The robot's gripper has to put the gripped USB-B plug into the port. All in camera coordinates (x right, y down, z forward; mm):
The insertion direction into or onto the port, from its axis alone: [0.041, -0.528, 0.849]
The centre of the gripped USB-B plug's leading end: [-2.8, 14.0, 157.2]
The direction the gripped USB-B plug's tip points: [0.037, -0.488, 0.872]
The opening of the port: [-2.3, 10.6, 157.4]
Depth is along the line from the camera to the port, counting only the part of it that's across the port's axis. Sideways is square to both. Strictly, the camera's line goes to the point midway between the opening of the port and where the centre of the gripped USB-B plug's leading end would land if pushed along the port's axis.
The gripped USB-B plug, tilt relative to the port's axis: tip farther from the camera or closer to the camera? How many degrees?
3 degrees farther

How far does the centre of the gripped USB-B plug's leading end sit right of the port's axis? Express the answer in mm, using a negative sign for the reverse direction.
-0.2

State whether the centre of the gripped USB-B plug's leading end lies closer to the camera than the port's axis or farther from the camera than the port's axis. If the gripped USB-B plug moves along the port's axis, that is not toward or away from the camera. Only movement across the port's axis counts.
farther
